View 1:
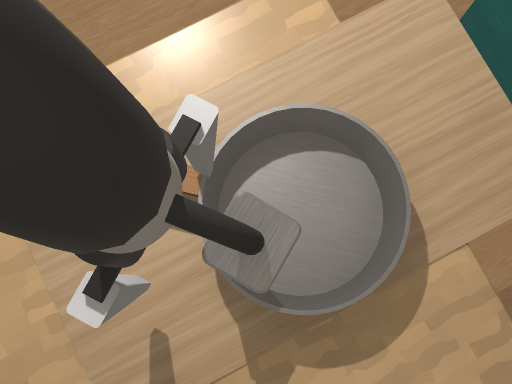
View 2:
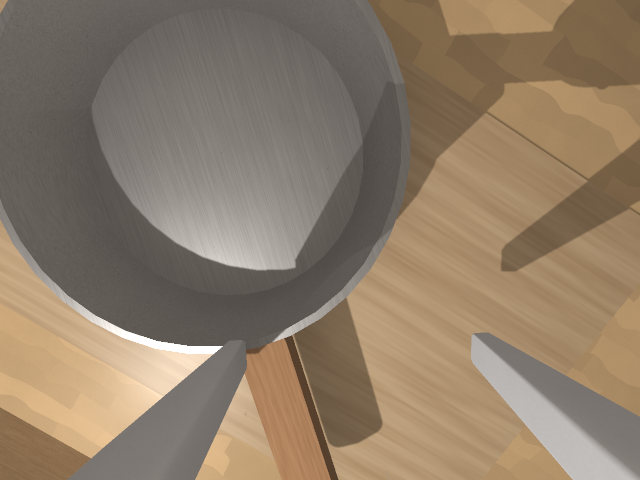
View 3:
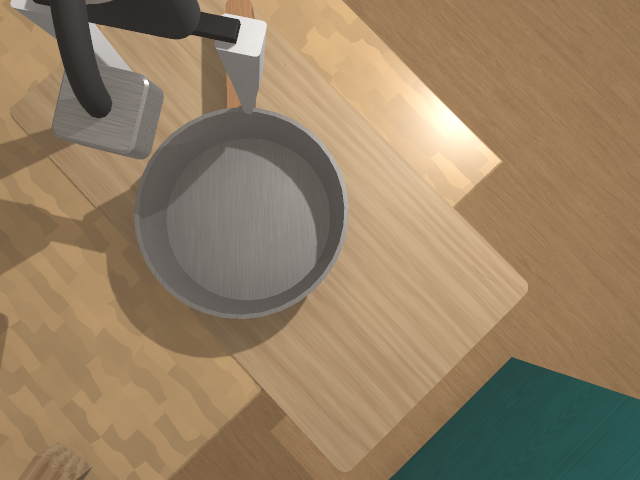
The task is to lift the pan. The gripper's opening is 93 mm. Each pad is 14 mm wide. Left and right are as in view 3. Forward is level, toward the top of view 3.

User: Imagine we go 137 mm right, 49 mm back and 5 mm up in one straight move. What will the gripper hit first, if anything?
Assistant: Nothing
